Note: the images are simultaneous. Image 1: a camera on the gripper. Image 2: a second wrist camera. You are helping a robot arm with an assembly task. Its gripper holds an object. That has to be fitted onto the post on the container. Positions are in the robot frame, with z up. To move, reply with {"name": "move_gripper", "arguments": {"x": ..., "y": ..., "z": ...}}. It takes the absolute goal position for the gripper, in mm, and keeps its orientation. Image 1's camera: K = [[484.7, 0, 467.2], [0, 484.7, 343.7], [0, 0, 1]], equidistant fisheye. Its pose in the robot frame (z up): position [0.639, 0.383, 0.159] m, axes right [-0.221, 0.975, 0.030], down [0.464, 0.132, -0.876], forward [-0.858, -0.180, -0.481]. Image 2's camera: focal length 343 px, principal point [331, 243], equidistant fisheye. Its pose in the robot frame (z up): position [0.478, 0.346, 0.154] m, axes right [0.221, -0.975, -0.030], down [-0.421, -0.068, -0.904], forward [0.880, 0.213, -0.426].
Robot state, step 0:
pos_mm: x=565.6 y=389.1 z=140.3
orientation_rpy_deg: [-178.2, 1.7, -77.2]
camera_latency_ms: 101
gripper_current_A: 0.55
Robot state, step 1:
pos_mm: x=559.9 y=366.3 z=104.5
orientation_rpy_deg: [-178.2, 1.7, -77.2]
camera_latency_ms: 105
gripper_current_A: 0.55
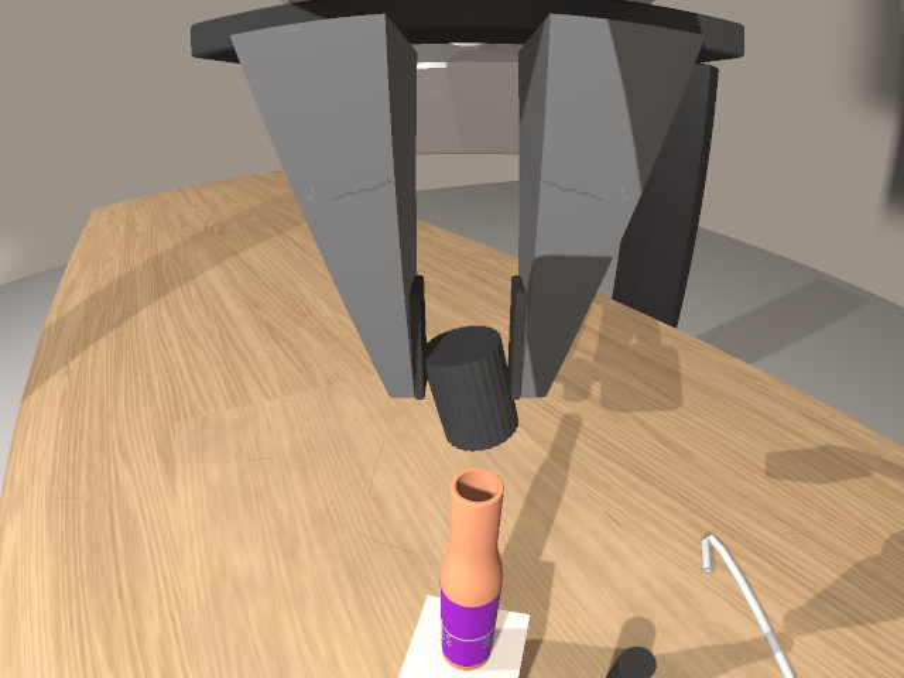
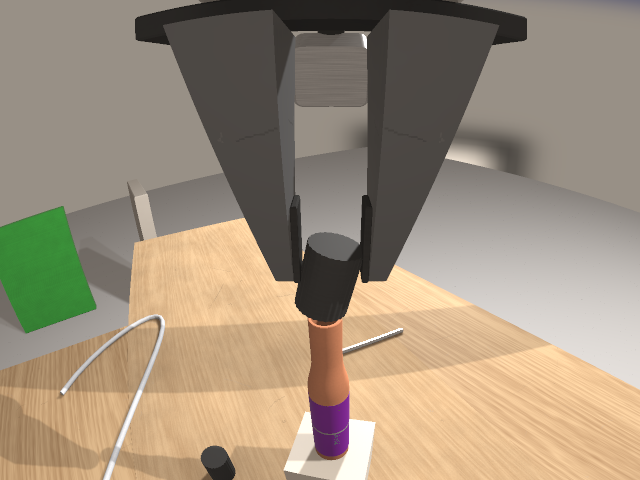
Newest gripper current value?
0.55 A

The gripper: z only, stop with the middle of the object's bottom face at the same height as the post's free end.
{"name": "move_gripper", "arguments": {"x": 559.9, "y": 366.3, "z": 94.1}}

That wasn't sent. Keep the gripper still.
{"name": "move_gripper", "arguments": {"x": 559.9, "y": 366.3, "z": 104.5}}
